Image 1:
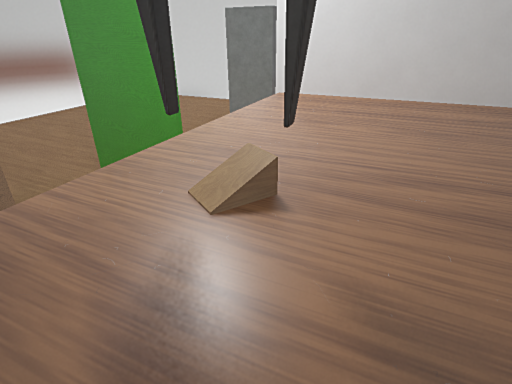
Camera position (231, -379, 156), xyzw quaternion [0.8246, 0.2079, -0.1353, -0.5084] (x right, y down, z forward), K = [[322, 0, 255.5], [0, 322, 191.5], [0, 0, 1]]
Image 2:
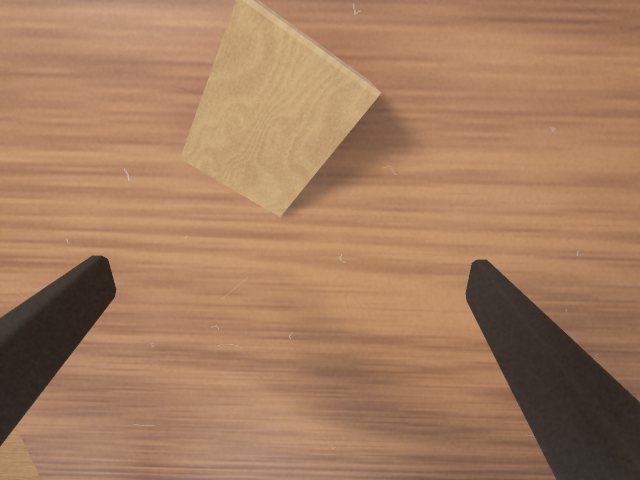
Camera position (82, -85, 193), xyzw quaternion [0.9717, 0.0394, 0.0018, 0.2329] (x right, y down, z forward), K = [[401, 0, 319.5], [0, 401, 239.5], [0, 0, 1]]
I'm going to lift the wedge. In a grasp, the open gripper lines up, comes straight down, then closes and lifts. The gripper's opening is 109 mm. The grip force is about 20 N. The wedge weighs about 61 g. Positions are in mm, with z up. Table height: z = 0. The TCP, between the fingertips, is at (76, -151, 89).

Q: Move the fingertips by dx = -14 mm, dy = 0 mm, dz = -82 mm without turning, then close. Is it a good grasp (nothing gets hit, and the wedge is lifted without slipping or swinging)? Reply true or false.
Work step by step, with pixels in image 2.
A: Open fingertips: (163, 183) and (386, 184)
Their height above the table: 7 mm
Way in: clear.
The fingers overlap it by 12 mm from their tips.
They meet a corner or a slope.
That's too steep for friction to hold.
Answer: false

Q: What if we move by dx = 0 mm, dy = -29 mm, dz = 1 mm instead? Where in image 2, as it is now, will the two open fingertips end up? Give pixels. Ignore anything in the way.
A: (125, 348) and (449, 352)

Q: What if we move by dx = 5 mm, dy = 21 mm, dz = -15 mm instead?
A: (141, 196) and (487, 198)

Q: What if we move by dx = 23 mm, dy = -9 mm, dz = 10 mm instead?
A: (178, 323) and (548, 328)

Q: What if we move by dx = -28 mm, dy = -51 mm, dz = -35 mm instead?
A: (103, 326) and (350, 329)

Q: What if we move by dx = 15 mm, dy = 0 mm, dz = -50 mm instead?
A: (206, 213) and (466, 216)

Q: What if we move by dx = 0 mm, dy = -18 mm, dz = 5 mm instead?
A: (114, 330) and (459, 334)

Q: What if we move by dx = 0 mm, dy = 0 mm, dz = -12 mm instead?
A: (129, 256) and (457, 259)
